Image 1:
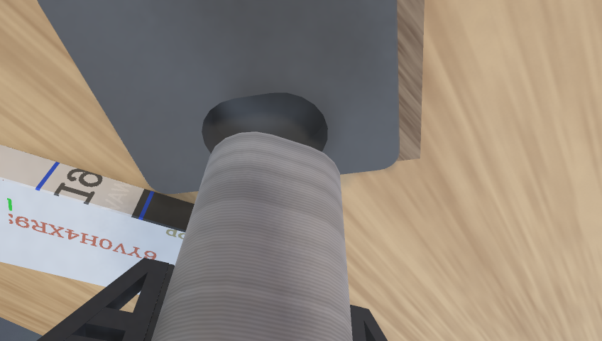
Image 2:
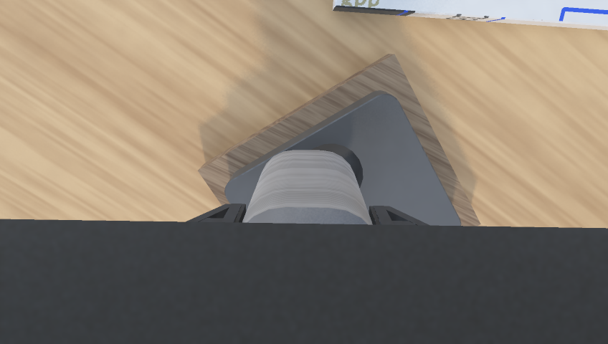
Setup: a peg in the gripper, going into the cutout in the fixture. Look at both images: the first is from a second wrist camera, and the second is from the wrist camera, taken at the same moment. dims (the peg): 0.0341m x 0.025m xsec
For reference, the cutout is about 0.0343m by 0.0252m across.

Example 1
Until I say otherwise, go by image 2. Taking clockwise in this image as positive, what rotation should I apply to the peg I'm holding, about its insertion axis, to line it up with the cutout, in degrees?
-31°

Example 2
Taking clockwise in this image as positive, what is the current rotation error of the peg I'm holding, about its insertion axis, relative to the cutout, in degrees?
+31°

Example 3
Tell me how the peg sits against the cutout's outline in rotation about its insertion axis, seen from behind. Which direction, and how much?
Clockwise, 31 degrees

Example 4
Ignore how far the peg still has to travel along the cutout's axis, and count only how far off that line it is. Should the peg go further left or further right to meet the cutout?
right

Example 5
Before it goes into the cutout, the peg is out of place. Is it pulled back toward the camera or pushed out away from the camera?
Pulled back
